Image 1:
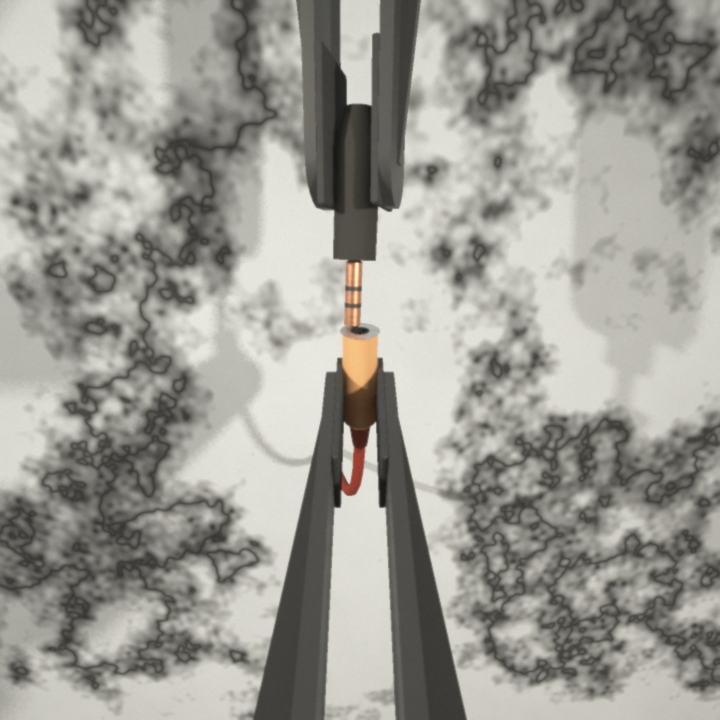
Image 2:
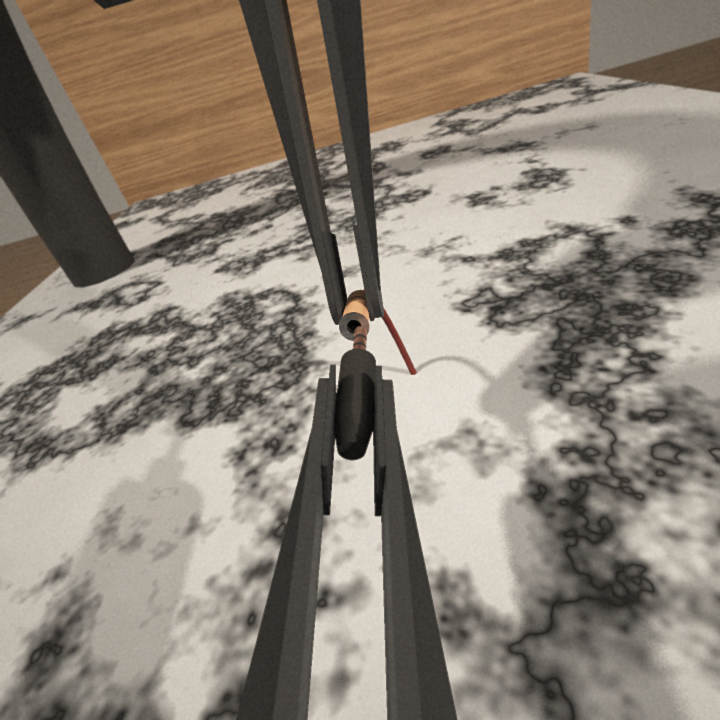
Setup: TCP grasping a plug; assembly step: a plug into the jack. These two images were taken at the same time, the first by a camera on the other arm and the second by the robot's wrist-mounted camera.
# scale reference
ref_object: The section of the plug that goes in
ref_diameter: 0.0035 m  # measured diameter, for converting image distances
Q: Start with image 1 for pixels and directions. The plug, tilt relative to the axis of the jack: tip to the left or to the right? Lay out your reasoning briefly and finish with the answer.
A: Tip at [352, 326]
30 mm back along its center line: [357, 177]
If it were straight, that would be at [350, 176]
The difference has a component of 6.1 px to the right
At about 5.25 px/mm, that's 6.1 / 5.25 = 1.2 mm
Its back end leans asin(1.2 / 30) = 2° that way, so its tip points to the left
Final answer: left
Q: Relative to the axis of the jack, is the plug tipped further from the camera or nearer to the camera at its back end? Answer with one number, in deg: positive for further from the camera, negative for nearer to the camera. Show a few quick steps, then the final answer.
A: If it were straight, the plug would be seen about 66° from end-on
It's seen about 80° from end-on
Its back end leans 80 - 66 = 14° further from the camera, so its tip points nearer to the camera
Final answer: +14
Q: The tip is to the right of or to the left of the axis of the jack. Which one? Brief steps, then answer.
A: Tip at [352, 326], jack at [360, 330]
Gap along the axis ≈ 0.4 mm
Pushed straight in, it lands at [352, 328]
Its miss has a component of 7.8 px to the left
Scale that way ≈ 4.69 px/mm
Offset = 7.8 / 4.69 = 1.7 mm
Final answer: left
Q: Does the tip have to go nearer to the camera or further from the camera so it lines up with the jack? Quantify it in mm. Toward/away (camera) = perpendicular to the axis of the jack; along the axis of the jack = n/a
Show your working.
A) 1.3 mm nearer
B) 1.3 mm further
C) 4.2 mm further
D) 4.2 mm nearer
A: Image 1: tip at [352, 326], jack at [360, 330]
Image 2: tip at [360, 330], jack at [354, 326]
Let g be the gap along the axis, d the offset away from image 1's camera, and s the offset to the right in image 1
s ≈ -1.7 mm
In image 1 it looks 0.9 mm out along the axis: 0.91 g + 0.41 d = 0.9
In image 2 it looks 0.6 mm out along the axis: 0.36 g + 0.86 d + 0.37 s = 0.6
Solving: g = 0.4 mm, d = 1.3 mm
Final answer: A
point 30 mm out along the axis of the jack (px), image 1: [360, 179]
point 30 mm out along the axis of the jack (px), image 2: [344, 376]
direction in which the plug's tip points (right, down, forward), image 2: [0.05, -0.63, 0.78]
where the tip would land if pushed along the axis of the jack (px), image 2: [361, 329]
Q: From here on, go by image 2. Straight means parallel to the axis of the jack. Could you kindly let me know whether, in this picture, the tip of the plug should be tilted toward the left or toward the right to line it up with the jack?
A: The tip should be tilted toward the right.
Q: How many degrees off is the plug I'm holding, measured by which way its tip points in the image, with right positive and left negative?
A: -3°
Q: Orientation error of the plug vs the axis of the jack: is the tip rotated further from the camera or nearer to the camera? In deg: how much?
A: 14 degrees nearer
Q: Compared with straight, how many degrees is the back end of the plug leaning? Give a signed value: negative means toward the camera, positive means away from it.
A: +14°
